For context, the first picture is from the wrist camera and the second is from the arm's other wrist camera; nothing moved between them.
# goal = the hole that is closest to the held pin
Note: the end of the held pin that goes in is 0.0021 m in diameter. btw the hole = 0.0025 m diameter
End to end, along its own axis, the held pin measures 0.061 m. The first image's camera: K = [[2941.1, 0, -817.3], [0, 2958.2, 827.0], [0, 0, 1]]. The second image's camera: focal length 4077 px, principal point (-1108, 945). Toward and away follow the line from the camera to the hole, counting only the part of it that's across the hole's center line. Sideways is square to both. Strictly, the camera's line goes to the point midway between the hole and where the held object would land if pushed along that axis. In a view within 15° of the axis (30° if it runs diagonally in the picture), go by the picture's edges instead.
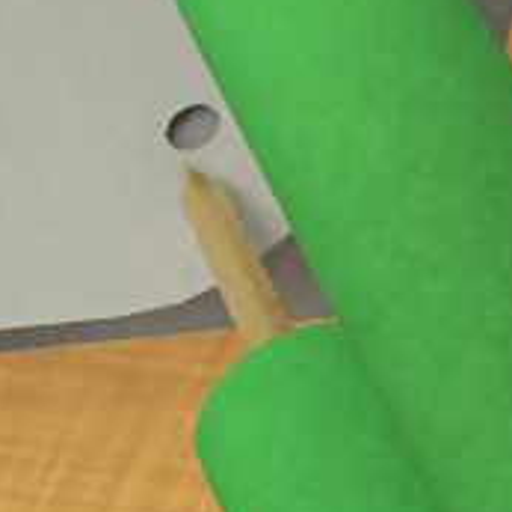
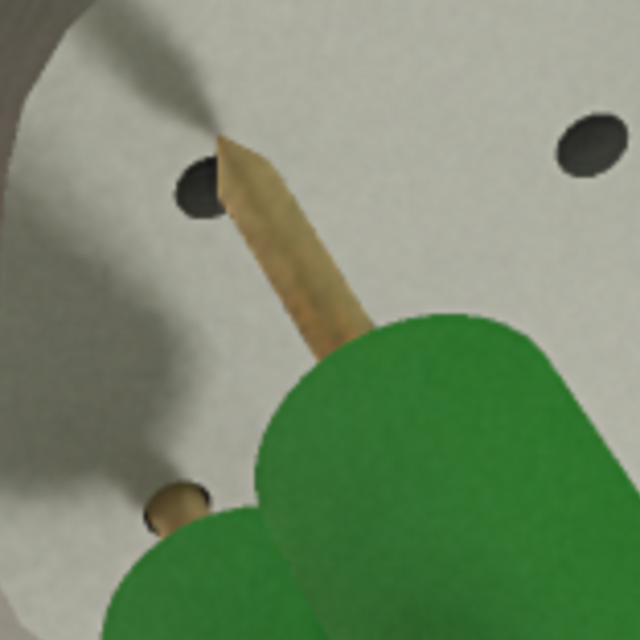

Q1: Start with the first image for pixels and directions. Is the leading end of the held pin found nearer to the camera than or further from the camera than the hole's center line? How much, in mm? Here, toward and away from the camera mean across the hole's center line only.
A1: 2 mm further
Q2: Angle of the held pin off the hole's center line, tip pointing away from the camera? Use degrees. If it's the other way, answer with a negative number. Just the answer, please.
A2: 2
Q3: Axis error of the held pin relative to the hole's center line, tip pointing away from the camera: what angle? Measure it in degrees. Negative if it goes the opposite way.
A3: 2
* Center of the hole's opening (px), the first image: (193, 127)
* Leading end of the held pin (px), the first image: (185, 165)
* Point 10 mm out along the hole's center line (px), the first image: (254, 251)
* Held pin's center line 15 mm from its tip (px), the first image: (275, 349)
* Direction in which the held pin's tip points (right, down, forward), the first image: [-0.02, -0.70, 0.72]
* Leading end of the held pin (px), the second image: (220, 138)
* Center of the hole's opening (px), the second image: (210, 187)
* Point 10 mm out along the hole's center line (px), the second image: (296, 328)
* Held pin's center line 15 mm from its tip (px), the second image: (358, 365)
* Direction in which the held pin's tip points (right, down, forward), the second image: [-0.05, -0.64, 0.77]
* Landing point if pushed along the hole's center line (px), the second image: (219, 136)
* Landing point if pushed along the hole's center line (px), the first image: (184, 163)
